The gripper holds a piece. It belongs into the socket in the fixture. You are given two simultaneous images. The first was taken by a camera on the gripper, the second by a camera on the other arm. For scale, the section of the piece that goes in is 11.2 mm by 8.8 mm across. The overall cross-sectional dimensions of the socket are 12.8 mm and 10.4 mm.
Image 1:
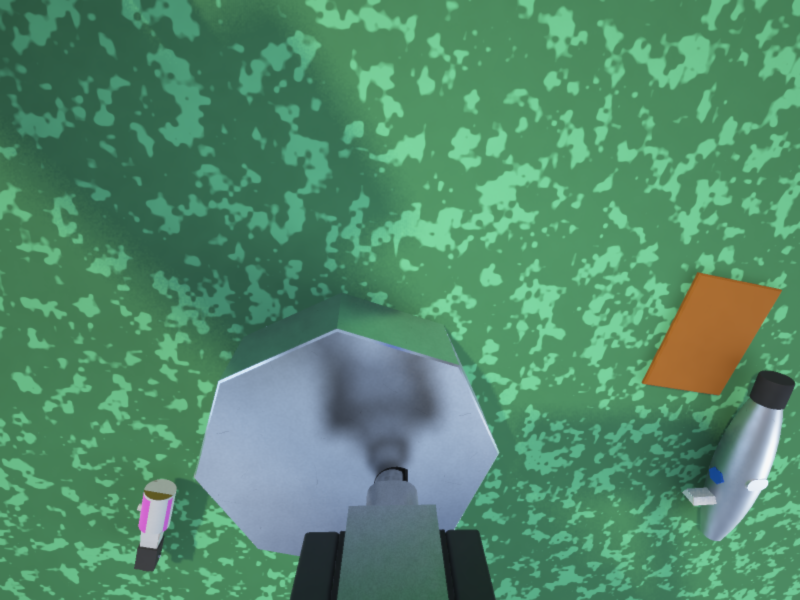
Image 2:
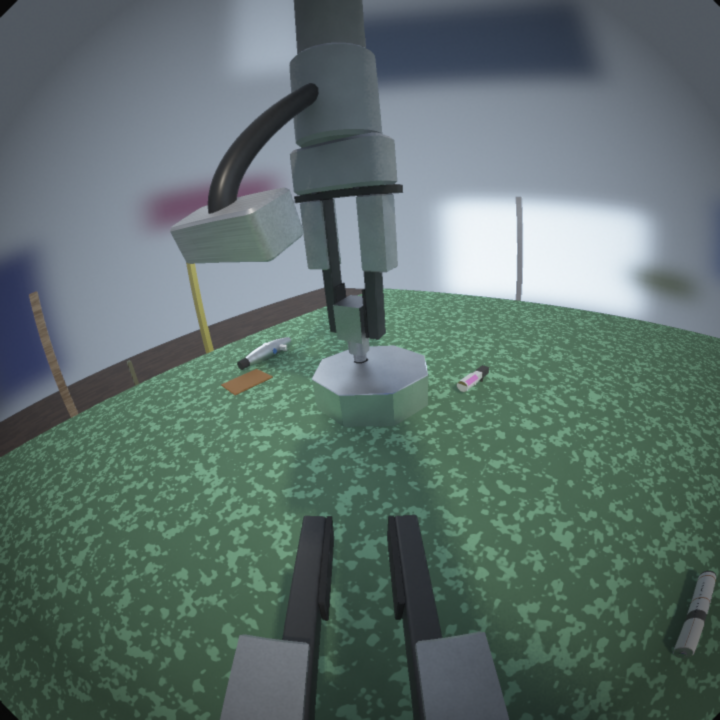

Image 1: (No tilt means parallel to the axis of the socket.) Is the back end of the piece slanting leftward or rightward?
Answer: It slants leftward.

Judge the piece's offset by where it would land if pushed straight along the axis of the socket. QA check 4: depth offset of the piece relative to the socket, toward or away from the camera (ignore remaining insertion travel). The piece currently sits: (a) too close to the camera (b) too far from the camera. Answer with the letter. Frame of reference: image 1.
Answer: a

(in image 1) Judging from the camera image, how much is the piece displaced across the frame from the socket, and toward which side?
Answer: 0.9 mm toward the left

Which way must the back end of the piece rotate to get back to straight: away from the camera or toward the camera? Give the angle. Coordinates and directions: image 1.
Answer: Away from the camera, 5°
